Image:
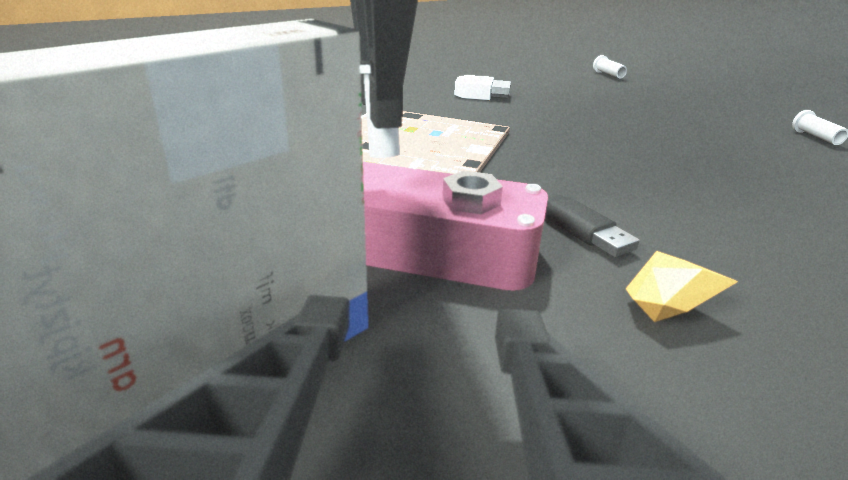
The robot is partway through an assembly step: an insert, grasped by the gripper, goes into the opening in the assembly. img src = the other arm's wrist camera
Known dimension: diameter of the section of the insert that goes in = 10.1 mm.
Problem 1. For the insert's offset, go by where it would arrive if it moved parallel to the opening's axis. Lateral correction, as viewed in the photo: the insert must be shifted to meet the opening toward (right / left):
Right
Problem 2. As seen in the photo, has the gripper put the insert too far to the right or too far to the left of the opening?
It has put it too far to the left.
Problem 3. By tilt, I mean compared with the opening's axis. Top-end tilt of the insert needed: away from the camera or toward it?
The top end needs tilting 11.0° toward the camera.
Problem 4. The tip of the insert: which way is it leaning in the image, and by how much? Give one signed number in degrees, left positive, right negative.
-3.9°
